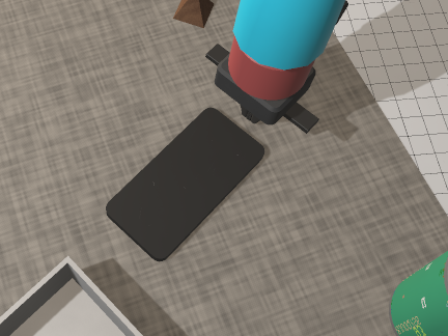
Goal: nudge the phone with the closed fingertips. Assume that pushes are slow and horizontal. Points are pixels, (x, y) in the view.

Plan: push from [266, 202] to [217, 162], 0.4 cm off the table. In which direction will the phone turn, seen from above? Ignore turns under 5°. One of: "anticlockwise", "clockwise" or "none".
anticlockwise

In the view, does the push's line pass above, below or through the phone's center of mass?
Above it

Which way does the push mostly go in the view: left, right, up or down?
left
